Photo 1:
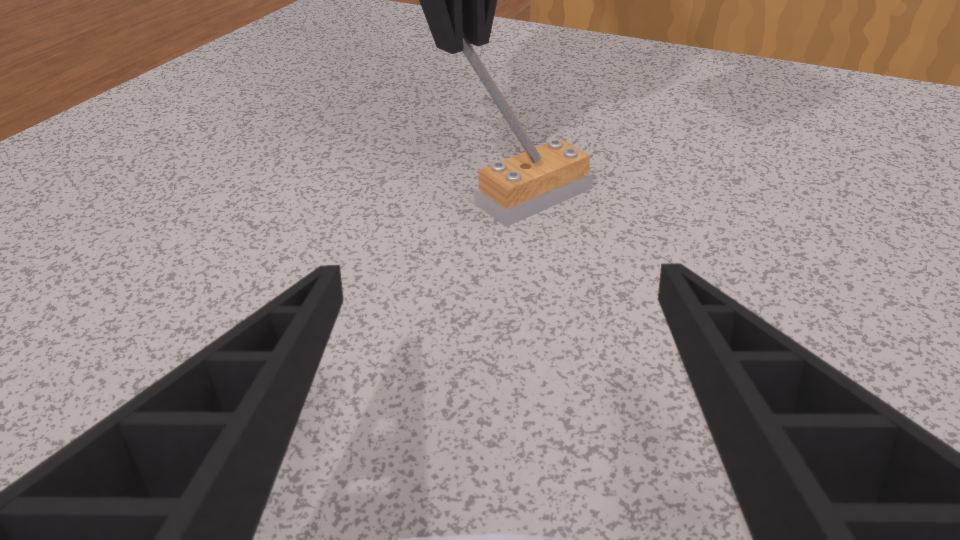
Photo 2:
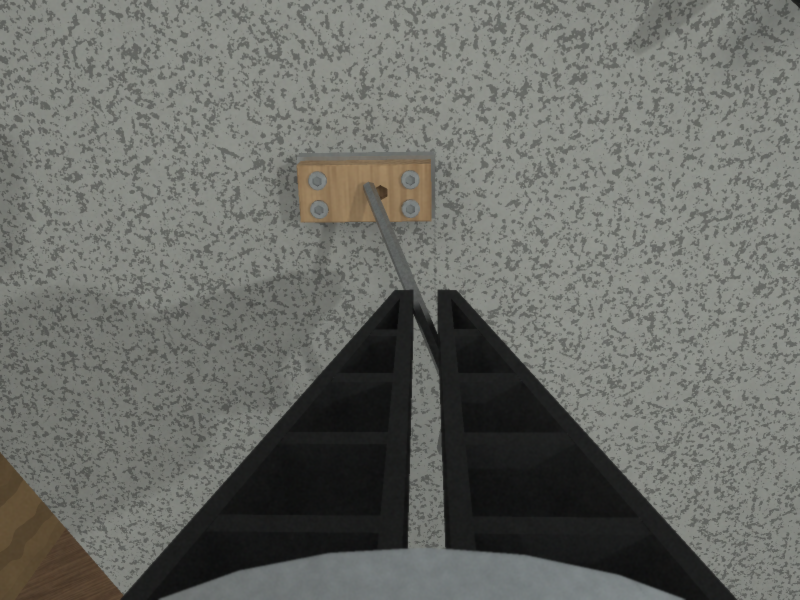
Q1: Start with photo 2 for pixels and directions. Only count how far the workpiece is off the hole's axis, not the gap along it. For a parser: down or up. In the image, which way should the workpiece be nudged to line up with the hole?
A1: down
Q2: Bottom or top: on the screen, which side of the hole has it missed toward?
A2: top
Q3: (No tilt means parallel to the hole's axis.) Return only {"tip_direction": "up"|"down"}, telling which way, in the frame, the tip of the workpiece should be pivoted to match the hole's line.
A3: {"tip_direction": "down"}
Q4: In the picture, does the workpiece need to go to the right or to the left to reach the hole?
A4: It needs to go to the right.
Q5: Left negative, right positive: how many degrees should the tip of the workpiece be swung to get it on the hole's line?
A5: 19°
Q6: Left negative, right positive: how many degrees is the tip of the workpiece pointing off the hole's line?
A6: -19°
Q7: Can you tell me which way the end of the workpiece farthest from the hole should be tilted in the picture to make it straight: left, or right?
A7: Left
